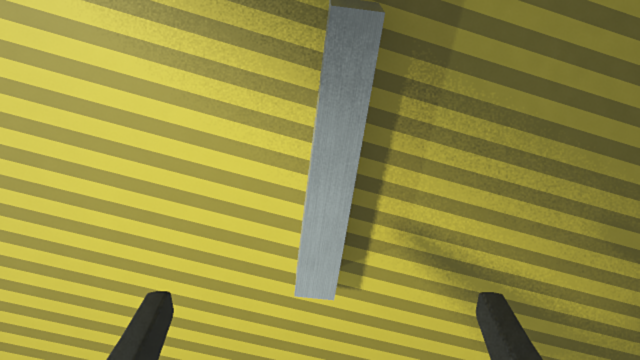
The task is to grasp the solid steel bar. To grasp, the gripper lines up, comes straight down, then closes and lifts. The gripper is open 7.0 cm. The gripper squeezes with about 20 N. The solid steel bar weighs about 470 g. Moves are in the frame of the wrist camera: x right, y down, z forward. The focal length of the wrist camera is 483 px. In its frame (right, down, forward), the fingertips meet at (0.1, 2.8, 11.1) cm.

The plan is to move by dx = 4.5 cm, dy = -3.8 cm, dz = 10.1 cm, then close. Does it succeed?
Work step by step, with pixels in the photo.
Open fingertips: (345, 157) and (504, 157)
Their height above the table: 0.9 cm
Way in: a finger hits the solid steel bar at (346, 166).
Answer: No

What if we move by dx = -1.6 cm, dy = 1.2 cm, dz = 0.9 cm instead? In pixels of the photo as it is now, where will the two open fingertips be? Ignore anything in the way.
(119, 341) and (400, 342)

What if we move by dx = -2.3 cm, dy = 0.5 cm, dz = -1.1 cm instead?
(47, 337) and (385, 339)
